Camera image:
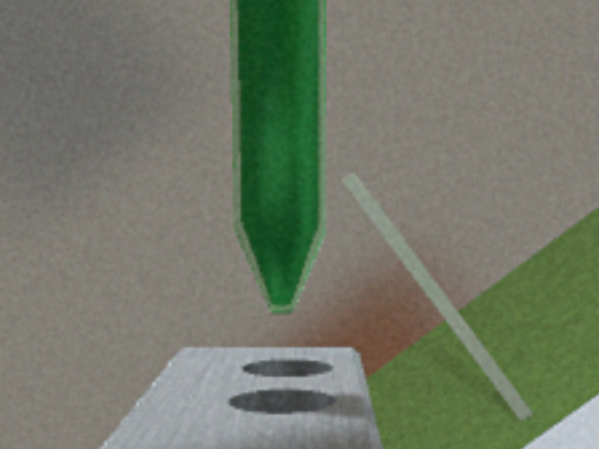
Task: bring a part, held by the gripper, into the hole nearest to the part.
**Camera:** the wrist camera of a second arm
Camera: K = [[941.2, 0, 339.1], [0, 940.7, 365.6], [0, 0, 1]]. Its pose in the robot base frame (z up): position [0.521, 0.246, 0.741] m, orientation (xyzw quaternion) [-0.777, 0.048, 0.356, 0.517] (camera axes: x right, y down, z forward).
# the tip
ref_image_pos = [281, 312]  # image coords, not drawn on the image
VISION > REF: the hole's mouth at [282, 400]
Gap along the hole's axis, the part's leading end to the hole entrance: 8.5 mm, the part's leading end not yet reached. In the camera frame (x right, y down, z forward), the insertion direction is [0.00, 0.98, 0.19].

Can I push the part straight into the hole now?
Yes. It's lined up and straight, so guide it straight in.
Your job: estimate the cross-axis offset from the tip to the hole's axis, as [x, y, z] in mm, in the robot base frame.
[0.0, 0.0, 0.0]
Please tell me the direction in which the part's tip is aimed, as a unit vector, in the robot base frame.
[-0.53, -0.29, -0.79]
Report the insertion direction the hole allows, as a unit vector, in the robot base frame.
[-0.53, -0.29, -0.79]
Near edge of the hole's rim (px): [282, 413]
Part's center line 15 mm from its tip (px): [279, 149]
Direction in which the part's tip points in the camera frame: [0.00, 0.98, 0.19]
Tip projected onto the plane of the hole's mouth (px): [282, 400]
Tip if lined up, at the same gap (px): [281, 312]
